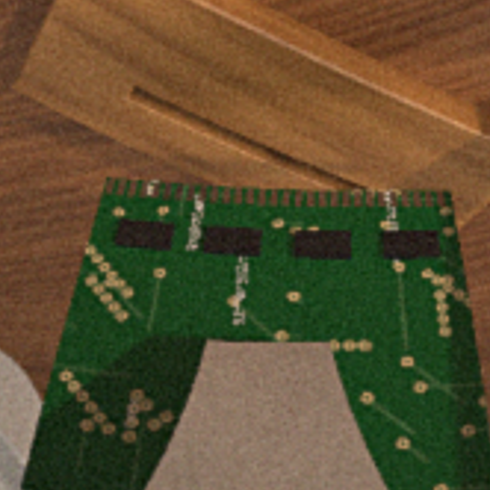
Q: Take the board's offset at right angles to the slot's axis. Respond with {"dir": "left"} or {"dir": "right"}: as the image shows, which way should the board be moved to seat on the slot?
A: {"dir": "right"}

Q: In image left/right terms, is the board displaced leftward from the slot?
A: Yes

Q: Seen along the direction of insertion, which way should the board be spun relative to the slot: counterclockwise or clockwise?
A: It should be spun clockwise.

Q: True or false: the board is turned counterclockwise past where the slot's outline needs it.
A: True

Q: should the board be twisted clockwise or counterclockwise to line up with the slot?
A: clockwise
